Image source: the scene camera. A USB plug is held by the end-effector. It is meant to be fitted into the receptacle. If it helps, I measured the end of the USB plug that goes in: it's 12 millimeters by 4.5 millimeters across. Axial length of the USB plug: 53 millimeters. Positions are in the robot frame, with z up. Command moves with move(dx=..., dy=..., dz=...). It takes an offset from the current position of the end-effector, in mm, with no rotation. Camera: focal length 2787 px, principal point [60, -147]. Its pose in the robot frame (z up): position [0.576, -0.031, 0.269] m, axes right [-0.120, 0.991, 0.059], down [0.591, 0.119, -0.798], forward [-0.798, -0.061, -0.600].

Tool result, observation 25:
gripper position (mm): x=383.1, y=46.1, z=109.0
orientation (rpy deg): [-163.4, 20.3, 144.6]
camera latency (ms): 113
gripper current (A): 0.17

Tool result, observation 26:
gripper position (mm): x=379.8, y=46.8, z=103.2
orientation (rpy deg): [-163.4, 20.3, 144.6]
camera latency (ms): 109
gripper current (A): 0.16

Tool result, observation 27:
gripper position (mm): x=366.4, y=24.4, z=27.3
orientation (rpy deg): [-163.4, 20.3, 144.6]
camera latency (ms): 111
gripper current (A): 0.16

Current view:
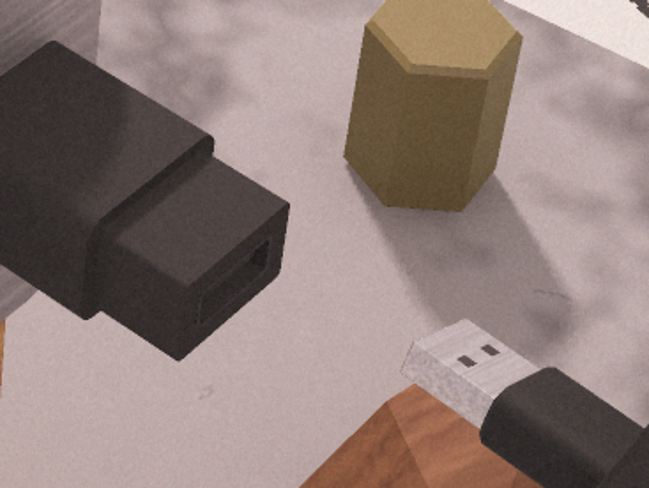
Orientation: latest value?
[-163.4, 20.3, 144.6]

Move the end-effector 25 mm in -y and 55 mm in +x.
move(dx=55.0, dy=-25.0, dz=0.0)

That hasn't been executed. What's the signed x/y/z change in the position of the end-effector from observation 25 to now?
x=-16.7, y=-21.7, z=-81.7

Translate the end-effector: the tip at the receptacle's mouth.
move(dx=-3.1, dy=-23.7, dz=2.9)
